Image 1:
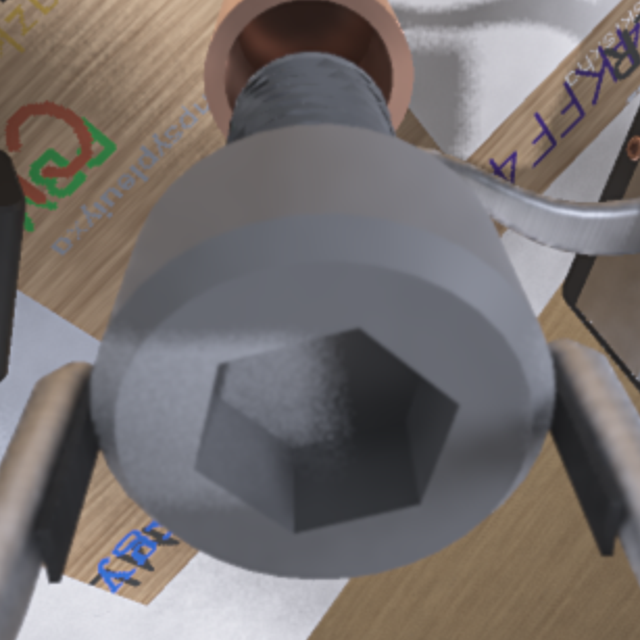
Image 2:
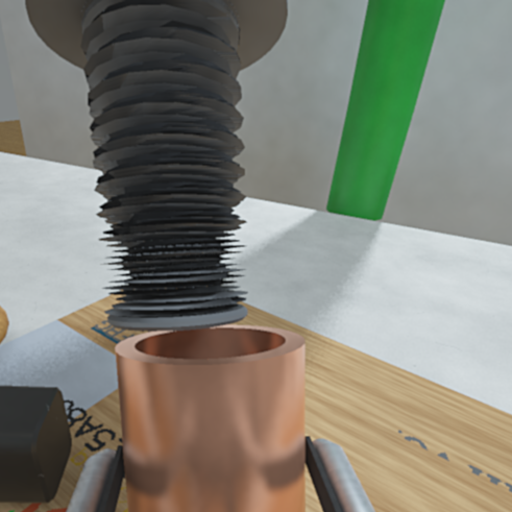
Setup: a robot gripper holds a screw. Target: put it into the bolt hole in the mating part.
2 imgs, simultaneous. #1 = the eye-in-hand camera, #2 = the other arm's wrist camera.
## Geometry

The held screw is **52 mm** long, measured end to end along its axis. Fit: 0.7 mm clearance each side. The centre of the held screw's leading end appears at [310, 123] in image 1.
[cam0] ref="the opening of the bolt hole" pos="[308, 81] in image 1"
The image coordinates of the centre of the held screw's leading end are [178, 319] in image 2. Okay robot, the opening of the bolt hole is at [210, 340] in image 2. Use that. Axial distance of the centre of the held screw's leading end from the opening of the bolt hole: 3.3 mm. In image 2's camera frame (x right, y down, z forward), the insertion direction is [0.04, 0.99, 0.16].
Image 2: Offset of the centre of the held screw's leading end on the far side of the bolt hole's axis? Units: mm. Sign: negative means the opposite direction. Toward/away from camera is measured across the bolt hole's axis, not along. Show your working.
Image 2: tip at [178, 319], bolt hole at [210, 340]
Image 1: tip at [310, 123], bolt hole at [308, 81]
Let g be the gap along the axis, d the offset away from image 2's camera, and s the offset to the right in image 2
s ≈ -4.3 mm
In image 2 it looks 3.0 mm out along the axis: 0.98 g + 0.2 d + 0.01 s = 3.0
In image 1 it looks -0.2 mm across the axis (right is positive): -0.96 d + 0.26 s = -0.2
Solving: g = 3.3 mm, d = -1.0 mm
Final answer: -1.0
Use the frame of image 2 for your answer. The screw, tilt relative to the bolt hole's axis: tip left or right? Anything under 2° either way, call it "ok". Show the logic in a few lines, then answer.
Tip at [178, 319]
30 mm back along its center line: [165, 87]
If it were straight, that would be at [166, 86]
The difference has a component of 1.2 px left
At about 7.89 px/mm, that's 1.2 / 7.89 = 0.2 mm
Its tail end leans asin(0.2 / 30) = 0° that way
Final answer: ok
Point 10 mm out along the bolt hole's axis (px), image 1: [311, 111]
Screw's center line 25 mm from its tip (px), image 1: [314, 225]
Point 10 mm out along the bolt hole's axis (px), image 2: [207, 270]
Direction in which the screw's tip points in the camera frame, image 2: [0.04, 0.99, 0.15]
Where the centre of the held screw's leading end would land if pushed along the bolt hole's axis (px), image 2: [180, 343]
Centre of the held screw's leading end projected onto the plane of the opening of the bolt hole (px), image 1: [309, 113]
